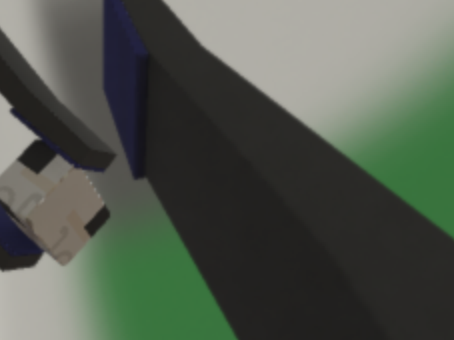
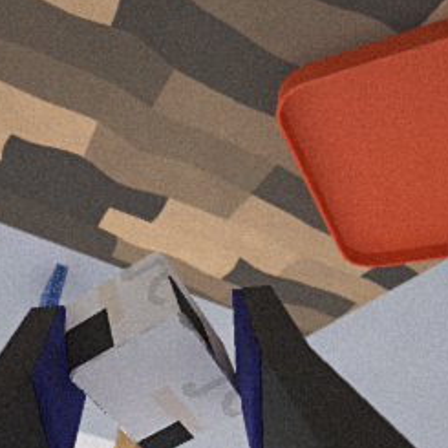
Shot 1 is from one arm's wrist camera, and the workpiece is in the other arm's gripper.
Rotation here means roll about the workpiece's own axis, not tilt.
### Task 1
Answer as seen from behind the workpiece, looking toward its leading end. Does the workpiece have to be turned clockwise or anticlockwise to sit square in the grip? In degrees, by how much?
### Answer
Clockwise, 23°
